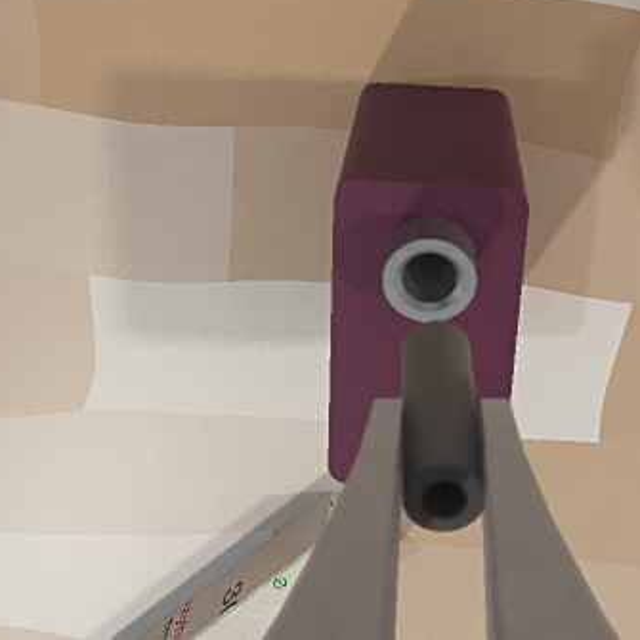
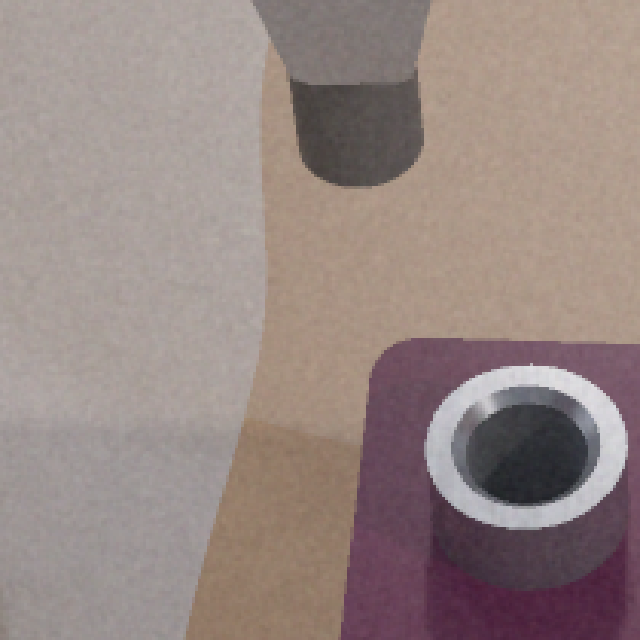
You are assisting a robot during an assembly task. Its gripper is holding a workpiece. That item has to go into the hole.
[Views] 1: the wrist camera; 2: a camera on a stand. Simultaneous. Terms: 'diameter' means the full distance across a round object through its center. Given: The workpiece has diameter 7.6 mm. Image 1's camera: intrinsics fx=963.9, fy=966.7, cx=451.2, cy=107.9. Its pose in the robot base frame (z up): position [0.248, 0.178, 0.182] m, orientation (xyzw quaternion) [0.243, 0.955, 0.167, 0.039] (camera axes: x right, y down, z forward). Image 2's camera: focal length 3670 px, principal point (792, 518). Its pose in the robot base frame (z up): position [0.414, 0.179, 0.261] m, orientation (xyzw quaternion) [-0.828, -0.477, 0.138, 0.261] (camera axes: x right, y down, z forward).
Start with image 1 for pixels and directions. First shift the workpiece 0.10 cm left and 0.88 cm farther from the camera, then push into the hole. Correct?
Not yet. Swing the workpiece's back end 2° left, pivoting on its tip. Then make that move, and push it straight in.
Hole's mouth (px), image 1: (429, 281)
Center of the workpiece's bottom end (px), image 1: (436, 349)
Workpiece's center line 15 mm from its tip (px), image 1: (441, 437)
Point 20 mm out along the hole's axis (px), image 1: (427, 362)
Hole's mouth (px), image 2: (526, 445)
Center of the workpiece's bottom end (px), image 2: (360, 140)
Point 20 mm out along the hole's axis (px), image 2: (513, 261)
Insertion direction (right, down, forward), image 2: [-0.02, 0.56, 0.83]
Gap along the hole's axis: 3.04 cm
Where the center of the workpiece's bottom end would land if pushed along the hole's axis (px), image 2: (395, 432)
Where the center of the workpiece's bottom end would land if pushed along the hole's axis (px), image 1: (438, 226)
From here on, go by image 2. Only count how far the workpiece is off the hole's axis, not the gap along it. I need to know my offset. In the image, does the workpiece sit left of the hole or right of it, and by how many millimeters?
Left of it, 8.6 mm
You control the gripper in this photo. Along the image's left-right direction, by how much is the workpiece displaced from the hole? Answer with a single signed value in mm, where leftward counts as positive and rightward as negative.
+8.6 mm
